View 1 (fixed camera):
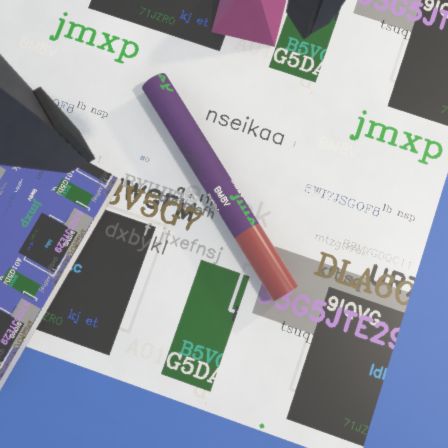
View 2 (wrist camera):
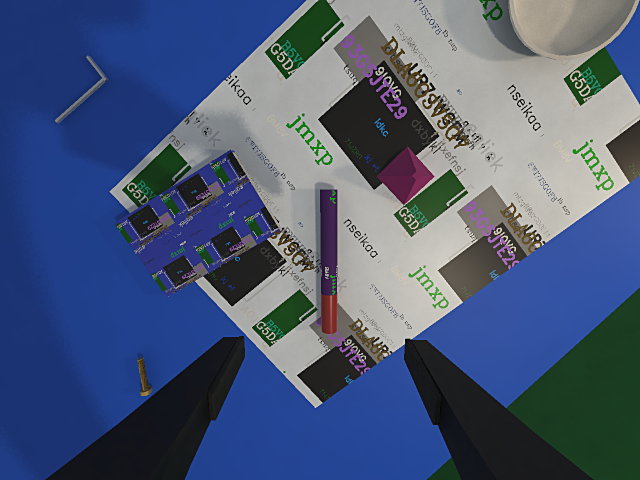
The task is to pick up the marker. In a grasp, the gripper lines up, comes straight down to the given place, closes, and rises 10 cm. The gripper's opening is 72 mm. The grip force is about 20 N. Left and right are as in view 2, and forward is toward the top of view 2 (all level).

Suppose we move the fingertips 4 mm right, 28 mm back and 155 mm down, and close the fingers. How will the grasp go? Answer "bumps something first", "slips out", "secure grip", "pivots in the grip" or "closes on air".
secure grip

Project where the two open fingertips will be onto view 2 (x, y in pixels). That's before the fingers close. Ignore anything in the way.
(292, 286) and (365, 286)

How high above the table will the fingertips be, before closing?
8 mm

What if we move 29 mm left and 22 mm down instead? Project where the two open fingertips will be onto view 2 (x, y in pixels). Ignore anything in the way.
(201, 322) and (337, 324)

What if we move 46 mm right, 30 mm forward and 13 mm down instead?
(345, 274) and (499, 275)
